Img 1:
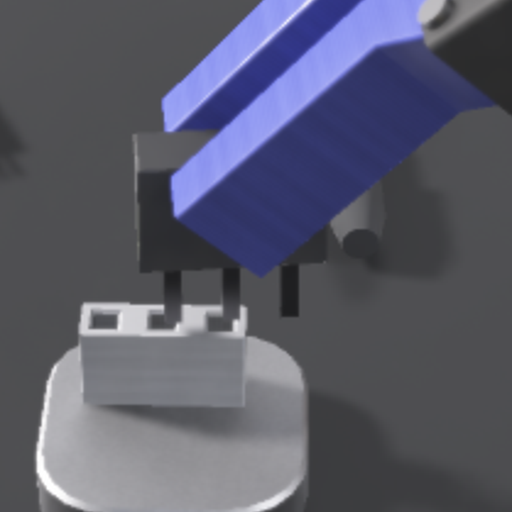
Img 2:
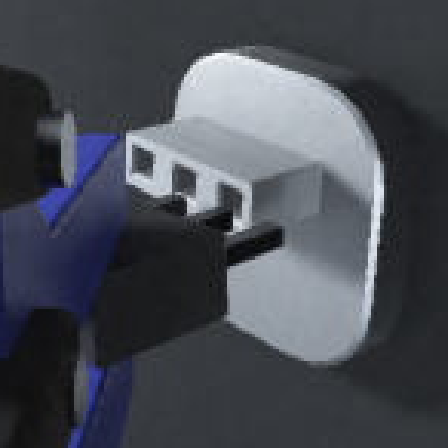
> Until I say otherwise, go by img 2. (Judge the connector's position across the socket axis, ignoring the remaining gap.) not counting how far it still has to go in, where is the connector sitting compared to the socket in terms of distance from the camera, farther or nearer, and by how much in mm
nearer, 7.7 mm
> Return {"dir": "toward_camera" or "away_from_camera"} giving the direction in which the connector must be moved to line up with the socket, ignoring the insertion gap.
{"dir": "away_from_camera"}
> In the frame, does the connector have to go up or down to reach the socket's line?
It has to go up in the frame.
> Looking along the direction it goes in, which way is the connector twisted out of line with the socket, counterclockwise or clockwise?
It's twisted 6° counterclockwise out of line.
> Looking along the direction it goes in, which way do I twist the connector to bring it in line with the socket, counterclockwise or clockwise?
Twist it 6° clockwise.
